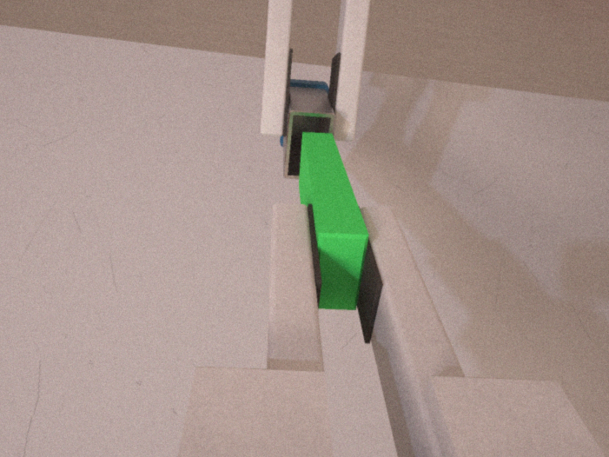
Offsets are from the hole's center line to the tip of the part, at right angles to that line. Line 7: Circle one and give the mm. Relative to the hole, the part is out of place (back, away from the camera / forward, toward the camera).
Back, away from the camera, 4.7 mm
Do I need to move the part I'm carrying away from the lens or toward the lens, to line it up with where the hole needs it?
I need to move it toward the lens.
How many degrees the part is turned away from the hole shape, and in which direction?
2° counterclockwise
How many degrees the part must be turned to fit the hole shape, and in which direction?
2° clockwise
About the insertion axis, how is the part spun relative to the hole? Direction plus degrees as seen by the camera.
CCW 2°
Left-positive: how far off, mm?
-1.8 mm
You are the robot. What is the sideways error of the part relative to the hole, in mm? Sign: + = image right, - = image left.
+1.8 mm
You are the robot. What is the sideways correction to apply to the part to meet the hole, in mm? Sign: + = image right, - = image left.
-1.8 mm
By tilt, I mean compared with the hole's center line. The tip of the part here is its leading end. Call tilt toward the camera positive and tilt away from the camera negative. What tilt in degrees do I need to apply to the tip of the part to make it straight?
+2°
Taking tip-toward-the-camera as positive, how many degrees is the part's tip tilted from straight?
-2 degrees
